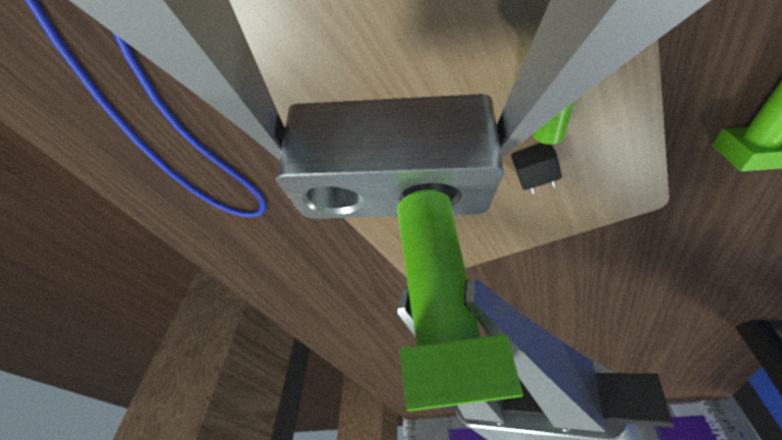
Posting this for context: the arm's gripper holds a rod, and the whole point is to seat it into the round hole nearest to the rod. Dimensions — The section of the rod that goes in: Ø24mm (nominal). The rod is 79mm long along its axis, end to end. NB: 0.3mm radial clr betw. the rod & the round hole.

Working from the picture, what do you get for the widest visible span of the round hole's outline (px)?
54 px
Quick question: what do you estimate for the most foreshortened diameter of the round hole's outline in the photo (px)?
24 px
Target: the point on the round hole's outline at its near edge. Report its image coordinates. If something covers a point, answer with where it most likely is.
(429, 185)
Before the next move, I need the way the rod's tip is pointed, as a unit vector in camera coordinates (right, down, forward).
[-0.12, -0.88, 0.45]
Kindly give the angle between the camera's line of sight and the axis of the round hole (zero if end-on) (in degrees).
63 degrees
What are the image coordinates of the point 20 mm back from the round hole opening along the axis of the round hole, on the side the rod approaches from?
(432, 239)
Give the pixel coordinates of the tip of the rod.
(422, 201)
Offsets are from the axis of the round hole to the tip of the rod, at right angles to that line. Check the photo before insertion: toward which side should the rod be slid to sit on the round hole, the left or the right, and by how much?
The right, 3 mm
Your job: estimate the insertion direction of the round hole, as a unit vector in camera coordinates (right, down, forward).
[0.01, -0.90, 0.43]
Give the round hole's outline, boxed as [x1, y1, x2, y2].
[403, 185, 457, 209]
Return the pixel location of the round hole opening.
(430, 198)
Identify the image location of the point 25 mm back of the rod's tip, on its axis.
(432, 253)
